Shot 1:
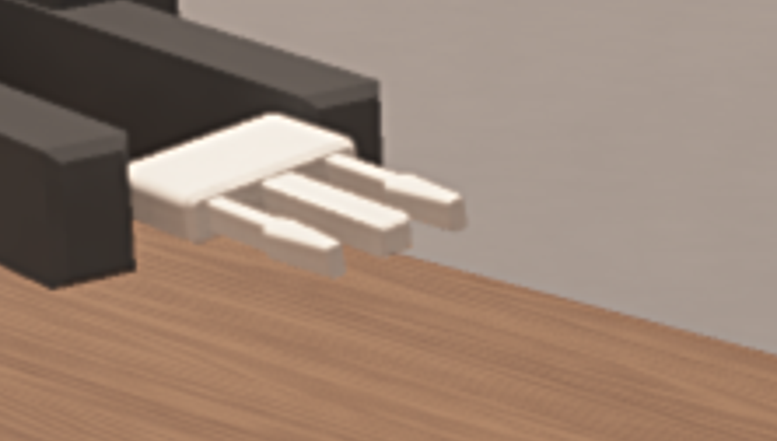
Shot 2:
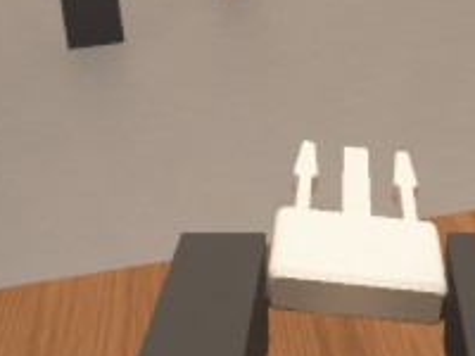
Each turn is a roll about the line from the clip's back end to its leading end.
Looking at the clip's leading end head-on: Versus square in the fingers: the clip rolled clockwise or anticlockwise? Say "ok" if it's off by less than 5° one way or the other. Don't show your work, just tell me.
Anticlockwise

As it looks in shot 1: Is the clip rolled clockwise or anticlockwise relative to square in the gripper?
Anticlockwise

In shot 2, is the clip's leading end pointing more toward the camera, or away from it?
Away
